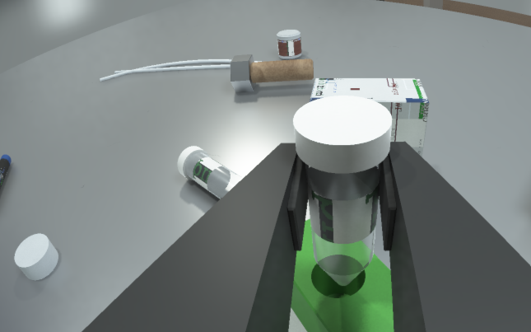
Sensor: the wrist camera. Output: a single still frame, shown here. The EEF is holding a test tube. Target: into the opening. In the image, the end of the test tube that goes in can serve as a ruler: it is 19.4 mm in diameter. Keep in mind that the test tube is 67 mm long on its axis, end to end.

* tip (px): (343, 280)
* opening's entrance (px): (338, 275)
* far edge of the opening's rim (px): (338, 254)
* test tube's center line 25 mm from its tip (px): (343, 236)
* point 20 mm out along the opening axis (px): (337, 241)
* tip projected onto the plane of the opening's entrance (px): (343, 283)
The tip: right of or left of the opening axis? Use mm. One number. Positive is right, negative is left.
1.9
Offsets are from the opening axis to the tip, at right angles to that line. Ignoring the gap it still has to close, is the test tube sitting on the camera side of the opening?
Yes
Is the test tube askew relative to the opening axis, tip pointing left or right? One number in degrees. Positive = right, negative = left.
0
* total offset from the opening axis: 4.0 mm
